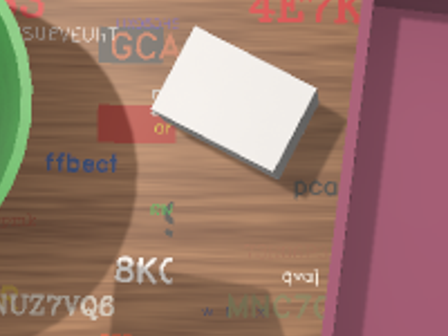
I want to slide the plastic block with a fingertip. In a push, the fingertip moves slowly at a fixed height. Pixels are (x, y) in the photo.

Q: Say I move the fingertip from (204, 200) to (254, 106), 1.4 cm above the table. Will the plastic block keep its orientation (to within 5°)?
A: No.
